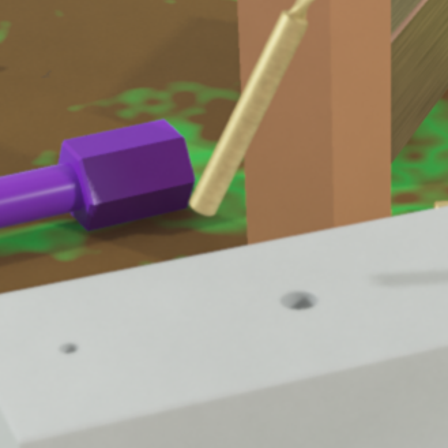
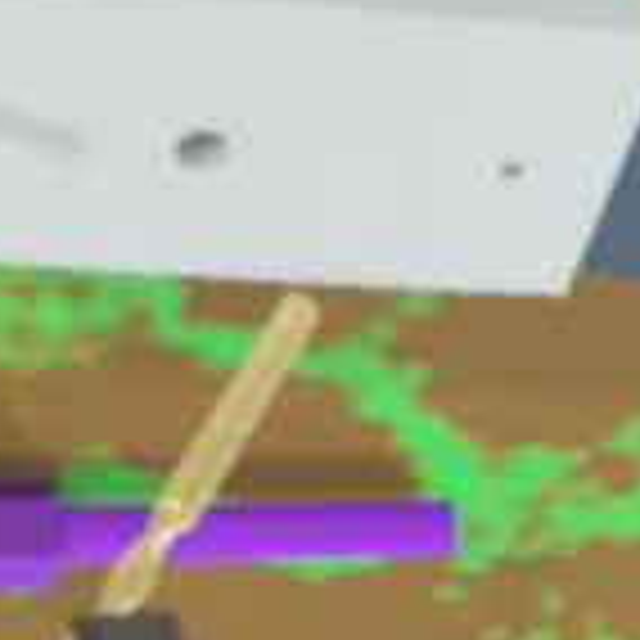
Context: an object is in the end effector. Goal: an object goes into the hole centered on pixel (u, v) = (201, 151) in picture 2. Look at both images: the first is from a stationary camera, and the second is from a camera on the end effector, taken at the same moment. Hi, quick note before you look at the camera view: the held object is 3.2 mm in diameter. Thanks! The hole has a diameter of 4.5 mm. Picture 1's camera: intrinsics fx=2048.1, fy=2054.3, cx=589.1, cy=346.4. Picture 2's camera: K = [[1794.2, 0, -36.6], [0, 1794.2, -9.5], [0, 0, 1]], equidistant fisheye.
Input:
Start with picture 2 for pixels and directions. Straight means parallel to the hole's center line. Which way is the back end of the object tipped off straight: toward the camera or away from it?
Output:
The back end is tipped toward the camera.

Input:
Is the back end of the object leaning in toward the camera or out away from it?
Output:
toward

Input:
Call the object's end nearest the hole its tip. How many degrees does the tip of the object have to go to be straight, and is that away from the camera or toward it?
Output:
10°, toward the camera

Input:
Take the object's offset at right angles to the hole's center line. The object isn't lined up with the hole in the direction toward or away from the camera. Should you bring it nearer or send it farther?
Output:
Nearer

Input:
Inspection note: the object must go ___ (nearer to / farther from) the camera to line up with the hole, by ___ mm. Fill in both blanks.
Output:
Nearer to, 9.7 mm

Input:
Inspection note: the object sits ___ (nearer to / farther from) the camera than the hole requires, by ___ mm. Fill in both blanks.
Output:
Farther from, 9.7 mm

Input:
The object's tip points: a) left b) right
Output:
b

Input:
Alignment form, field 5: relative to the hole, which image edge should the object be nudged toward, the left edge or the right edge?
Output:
Left edge

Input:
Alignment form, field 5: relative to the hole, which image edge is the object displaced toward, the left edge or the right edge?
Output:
Right edge
